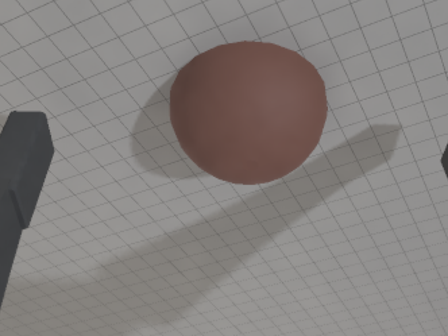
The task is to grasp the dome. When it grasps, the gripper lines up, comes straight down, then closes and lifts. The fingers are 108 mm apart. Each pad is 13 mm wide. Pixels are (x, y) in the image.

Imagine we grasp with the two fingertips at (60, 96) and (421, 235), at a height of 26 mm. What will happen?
The fingers miss it, and close on air.
